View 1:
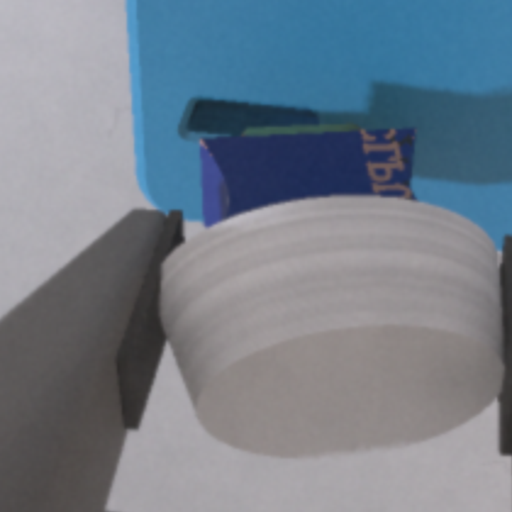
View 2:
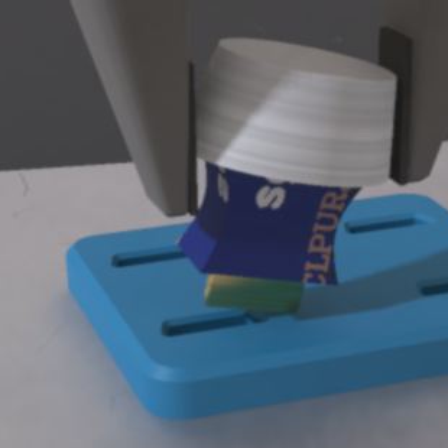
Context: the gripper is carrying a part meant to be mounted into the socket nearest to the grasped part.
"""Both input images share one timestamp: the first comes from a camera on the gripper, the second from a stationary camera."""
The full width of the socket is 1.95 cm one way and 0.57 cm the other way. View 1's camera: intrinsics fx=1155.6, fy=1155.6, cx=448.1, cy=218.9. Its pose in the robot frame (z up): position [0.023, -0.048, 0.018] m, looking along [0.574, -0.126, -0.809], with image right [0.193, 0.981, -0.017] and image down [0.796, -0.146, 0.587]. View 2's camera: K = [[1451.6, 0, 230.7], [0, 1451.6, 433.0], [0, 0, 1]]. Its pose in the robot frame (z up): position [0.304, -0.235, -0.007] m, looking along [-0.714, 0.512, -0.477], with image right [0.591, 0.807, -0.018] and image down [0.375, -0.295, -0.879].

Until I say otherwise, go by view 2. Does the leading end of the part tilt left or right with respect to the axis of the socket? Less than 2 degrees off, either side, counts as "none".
left
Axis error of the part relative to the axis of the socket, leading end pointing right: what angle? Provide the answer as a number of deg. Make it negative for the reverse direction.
-14.2
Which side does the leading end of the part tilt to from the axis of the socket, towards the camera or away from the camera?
towards
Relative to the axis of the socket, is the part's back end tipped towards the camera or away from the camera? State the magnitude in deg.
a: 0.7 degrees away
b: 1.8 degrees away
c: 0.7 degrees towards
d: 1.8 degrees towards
b
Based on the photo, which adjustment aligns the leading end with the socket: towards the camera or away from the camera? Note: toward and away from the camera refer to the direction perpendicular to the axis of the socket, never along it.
towards
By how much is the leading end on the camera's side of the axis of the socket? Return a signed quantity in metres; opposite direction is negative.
-0.002
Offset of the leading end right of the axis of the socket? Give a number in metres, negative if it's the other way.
0.006
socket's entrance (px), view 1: (254, 125)
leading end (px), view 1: (301, 140)
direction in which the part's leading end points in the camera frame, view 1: [-0.22, -0.63, 0.74]
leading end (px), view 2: (247, 304)
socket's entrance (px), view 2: (212, 321)
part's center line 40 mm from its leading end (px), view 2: (299, 97)
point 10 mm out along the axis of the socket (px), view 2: (211, 271)
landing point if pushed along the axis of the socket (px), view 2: (247, 316)
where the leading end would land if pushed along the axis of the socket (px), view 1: (303, 131)
